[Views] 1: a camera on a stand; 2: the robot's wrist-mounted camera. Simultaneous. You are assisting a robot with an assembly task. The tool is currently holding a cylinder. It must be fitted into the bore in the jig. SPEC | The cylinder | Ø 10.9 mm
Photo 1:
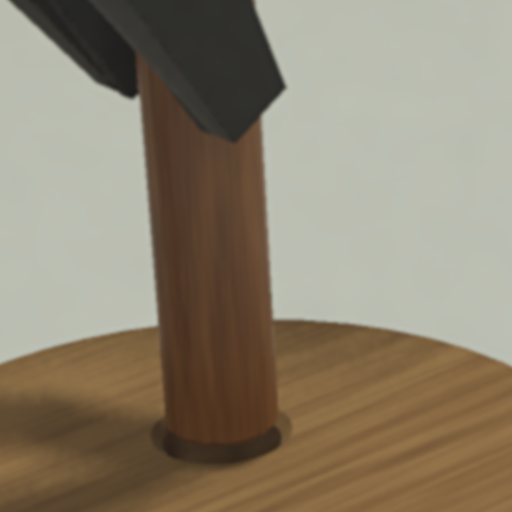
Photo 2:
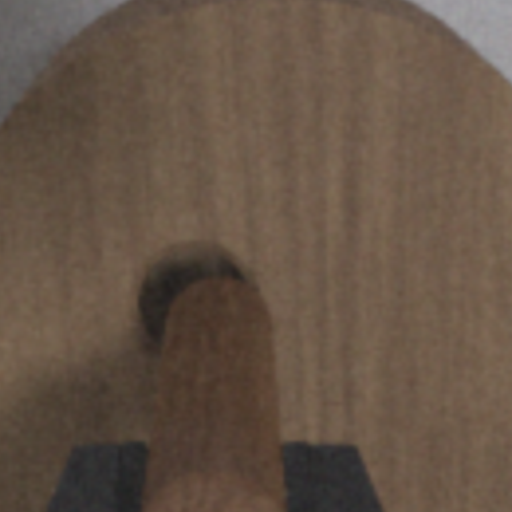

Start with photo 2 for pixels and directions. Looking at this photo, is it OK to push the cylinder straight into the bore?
No. Shift the cylinder 2.6 mm to the left and 1.3 mm toward the viewer. Then push it straight in.
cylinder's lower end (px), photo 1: (222, 422)
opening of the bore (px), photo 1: (221, 430)
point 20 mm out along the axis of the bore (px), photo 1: (208, 242)
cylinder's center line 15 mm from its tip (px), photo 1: (212, 279)
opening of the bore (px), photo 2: (194, 306)
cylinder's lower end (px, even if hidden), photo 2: (219, 327)
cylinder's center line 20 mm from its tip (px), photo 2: (217, 394)
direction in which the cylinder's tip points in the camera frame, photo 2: [0.00, -0.42, 0.91]
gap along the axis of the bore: 2.4 mm
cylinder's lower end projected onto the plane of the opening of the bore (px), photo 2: (219, 320)
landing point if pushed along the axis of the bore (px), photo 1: (223, 444)
